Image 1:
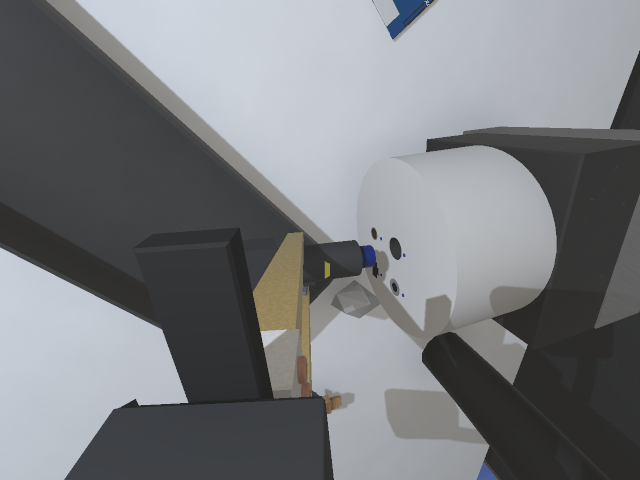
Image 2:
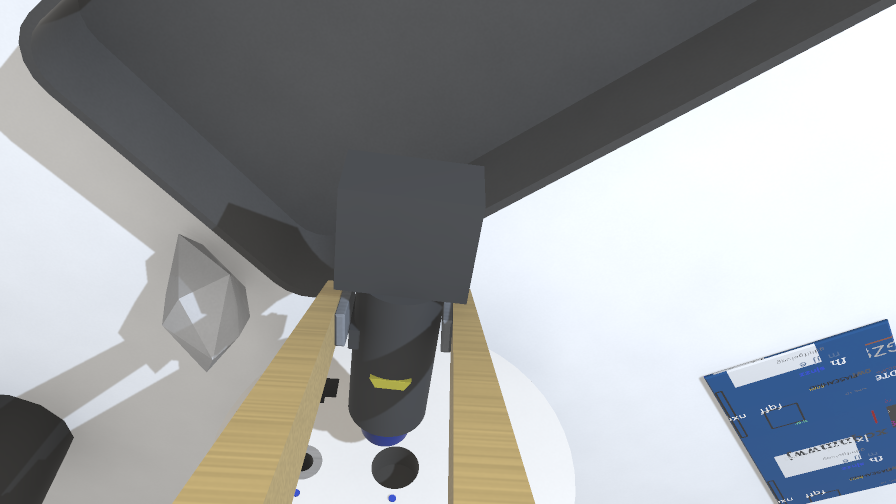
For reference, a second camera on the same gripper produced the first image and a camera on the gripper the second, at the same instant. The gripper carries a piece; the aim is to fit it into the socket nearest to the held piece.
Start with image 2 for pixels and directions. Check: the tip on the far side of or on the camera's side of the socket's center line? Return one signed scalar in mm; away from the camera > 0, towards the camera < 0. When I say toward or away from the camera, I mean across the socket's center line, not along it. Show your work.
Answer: Image 2: tip at (384, 427), socket at (395, 467)
Image 1: tip at (371, 255), socket at (395, 248)
Let g be the gap along the axis, d the offset away from image 2's camera, and s the offset to the right in image 2
s ≈ -2.9 mm
In image 2 it looks 10.1 mm out along the axis: 0.52 g + 0.86 d + 0.01 s = 10.1
In image 1 it looks 13.7 mm out along the axis: 0.88 g + 0.43 d - 0.19 s = 13.7
Solving: g = 13.0 mm, d = 3.9 mm
=> 3.9
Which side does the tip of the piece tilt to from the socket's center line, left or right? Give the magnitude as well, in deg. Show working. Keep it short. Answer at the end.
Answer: Tip at (384, 427)
50 mm back along its center line: (401, 286)
If it were straight, that would be at (383, 296)
The difference has a component of 17.8 px right
At about 4.52 px/mm, that's 17.8 / 4.52 = 3.9 mm
Its tail end leans asin(3.9 / 50) = 4° that way, so its tip points left
=> Left, 4°
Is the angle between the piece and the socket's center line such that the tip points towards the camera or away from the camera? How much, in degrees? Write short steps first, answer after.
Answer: If it were straight, the piece would be seen about 34° from end-on
It's seen about 38° from end-on
Its tail end leans 38 - 34 = 4° away from the camera, so its tip points towards the camera
=> Towards, 4°
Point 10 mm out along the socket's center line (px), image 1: (379, 252)
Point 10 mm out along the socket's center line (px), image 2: (395, 446)
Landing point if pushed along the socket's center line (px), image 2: (384, 454)
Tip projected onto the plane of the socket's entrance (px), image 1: (391, 251)
